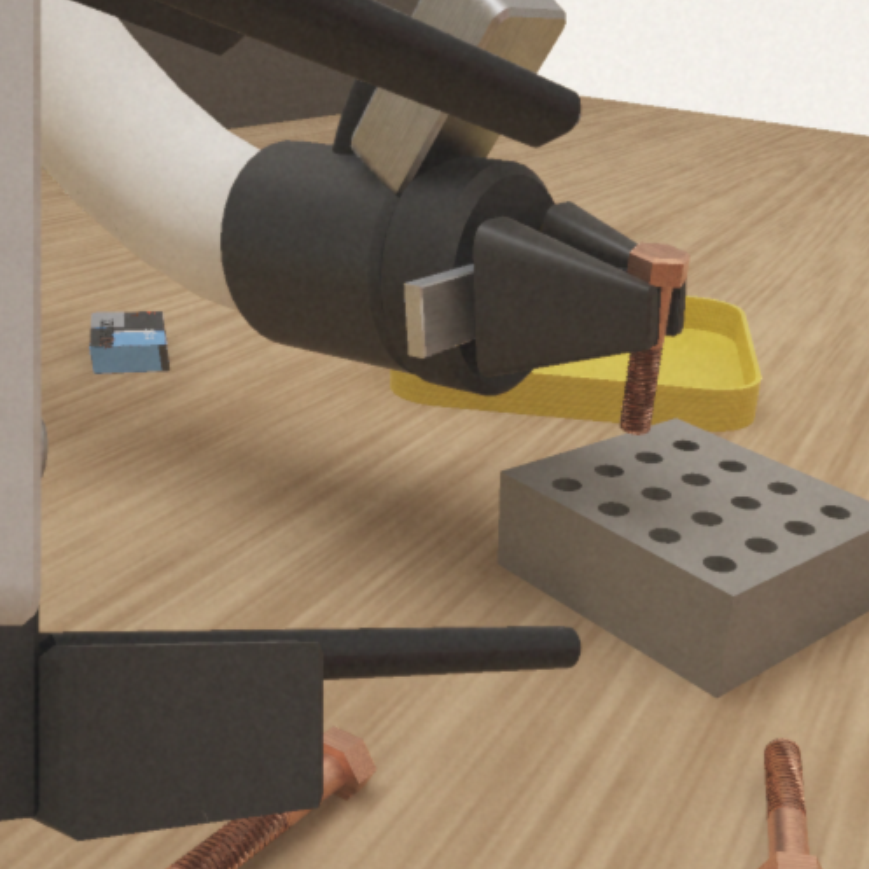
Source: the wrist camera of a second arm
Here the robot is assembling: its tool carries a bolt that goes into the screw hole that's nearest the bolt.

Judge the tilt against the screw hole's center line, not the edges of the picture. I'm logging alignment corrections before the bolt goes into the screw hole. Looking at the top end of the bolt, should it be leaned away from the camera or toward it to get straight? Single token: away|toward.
away
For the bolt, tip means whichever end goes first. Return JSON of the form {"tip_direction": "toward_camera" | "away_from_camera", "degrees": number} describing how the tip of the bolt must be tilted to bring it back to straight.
{"tip_direction": "toward_camera", "degrees": 3.7}
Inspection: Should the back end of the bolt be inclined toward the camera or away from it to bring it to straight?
The back end should be inclined 3.7° away from the camera.
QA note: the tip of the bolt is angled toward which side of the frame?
Left
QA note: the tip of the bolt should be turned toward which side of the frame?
Right
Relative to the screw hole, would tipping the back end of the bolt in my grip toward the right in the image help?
No
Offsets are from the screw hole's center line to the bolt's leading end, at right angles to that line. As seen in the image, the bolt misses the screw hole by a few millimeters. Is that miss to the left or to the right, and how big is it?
To the right, 4.1 mm
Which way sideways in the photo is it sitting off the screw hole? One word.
right
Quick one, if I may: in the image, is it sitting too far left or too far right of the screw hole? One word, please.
right
